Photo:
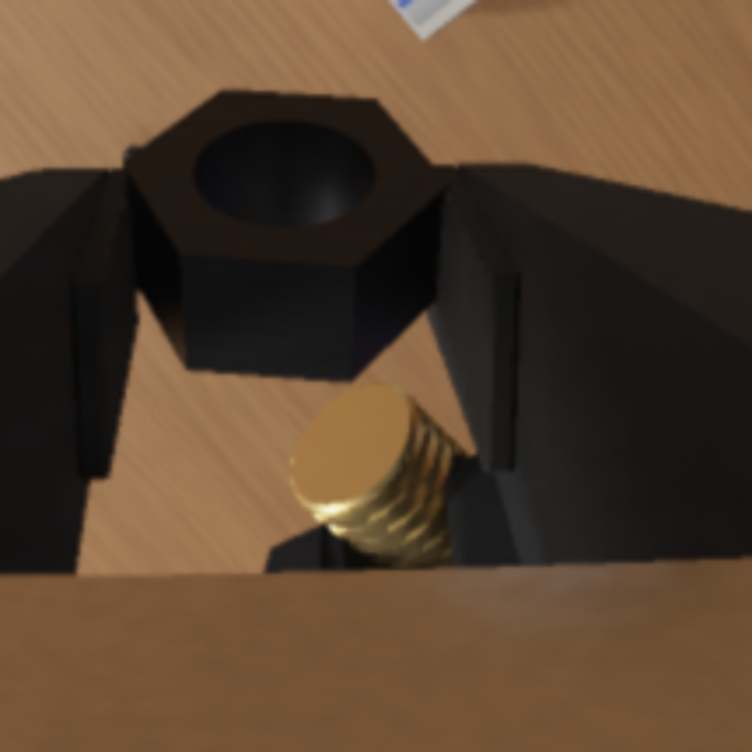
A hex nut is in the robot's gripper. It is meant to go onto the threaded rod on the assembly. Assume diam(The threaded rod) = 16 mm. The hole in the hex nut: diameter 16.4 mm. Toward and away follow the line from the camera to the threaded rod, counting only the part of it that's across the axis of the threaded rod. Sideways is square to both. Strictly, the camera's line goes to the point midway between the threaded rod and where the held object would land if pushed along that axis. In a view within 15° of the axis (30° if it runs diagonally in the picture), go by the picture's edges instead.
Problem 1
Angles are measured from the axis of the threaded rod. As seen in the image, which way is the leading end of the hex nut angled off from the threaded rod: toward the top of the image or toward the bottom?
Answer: bottom
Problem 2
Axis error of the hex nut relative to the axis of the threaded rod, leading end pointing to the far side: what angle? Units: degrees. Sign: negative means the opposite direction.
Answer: +16
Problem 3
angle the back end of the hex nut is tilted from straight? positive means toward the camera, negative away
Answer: +16°
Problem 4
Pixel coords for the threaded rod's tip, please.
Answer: (350, 444)
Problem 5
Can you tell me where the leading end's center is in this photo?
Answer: (283, 288)
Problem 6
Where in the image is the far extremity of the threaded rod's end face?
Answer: (318, 413)
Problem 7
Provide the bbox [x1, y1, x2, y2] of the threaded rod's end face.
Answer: [292, 383, 409, 506]
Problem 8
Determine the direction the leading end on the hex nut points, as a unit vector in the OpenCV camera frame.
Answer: [-0.02, 0.75, 0.66]
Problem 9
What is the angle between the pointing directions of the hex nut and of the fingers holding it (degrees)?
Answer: 65 degrees
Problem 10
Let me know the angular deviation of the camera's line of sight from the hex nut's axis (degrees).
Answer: 50 degrees
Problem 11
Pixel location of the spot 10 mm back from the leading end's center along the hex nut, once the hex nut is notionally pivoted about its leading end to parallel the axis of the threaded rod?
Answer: (219, 226)
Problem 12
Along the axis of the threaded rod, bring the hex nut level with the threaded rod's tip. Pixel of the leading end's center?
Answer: (398, 398)
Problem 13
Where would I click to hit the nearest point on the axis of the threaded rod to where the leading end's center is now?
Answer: (232, 337)
